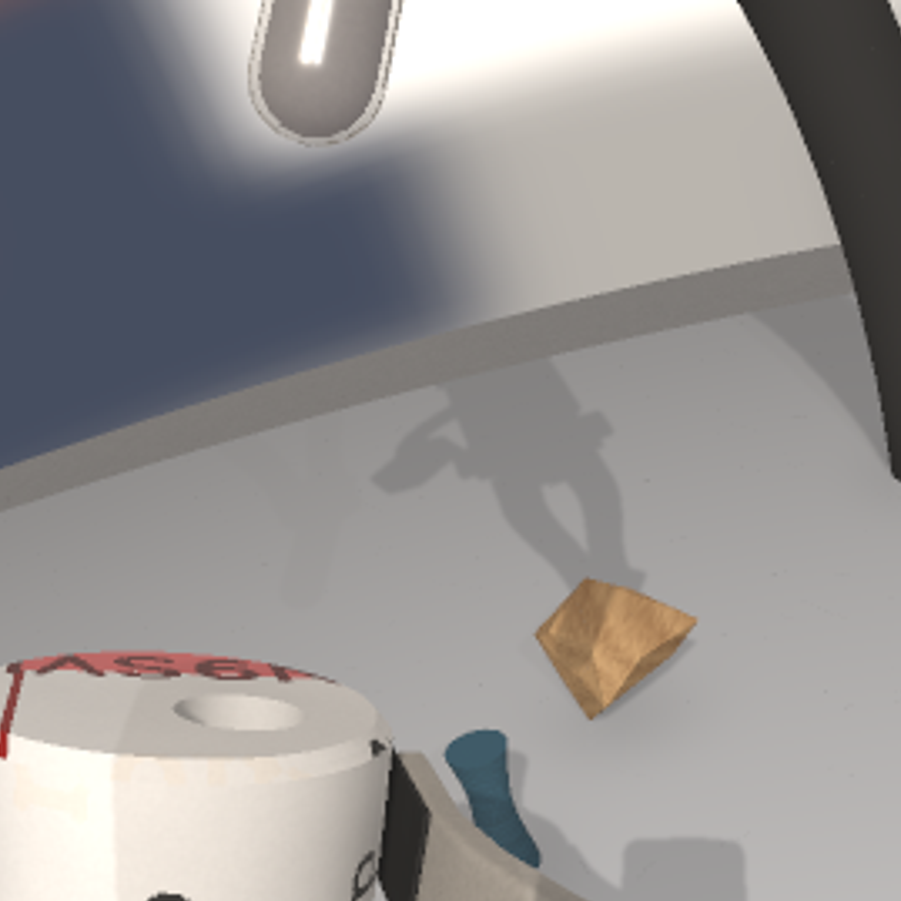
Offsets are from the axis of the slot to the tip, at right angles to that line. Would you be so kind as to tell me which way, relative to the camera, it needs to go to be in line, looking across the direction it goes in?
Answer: Away from the camera
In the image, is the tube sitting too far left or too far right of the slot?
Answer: Right
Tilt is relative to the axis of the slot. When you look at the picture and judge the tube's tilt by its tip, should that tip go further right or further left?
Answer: The tip should go further right.
